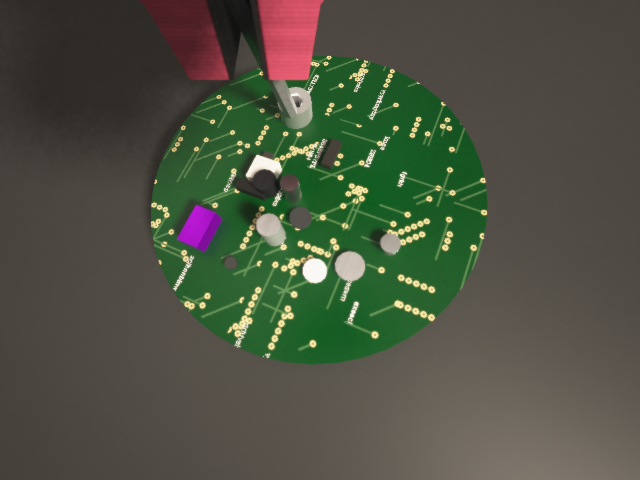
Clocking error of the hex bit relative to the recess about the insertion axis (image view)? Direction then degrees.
CCW 22 deg

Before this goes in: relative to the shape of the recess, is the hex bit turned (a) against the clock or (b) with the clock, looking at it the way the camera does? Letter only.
a

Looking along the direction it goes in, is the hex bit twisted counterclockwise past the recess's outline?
Yes.

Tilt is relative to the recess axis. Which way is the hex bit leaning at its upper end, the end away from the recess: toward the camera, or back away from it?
Toward the camera

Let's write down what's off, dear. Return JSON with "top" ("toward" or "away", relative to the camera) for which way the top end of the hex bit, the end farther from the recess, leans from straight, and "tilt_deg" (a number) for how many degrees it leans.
{"top": "toward", "tilt_deg": 6}

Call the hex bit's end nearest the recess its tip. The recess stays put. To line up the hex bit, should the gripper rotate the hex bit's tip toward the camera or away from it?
Rotate the tip 6° toward the camera.

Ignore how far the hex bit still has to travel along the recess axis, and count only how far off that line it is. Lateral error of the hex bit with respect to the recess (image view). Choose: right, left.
Left

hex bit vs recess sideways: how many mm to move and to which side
1.3 mm, right

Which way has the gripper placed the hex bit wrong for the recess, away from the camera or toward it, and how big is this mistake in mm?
Toward the camera, 4.2 mm.

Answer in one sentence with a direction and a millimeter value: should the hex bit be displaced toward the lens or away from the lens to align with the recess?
It should be displaced 4.2 mm away from the lens.

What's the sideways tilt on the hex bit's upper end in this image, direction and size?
Left, 10°

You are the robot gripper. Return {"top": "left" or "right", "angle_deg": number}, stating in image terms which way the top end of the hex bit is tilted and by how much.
{"top": "left", "angle_deg": 10}
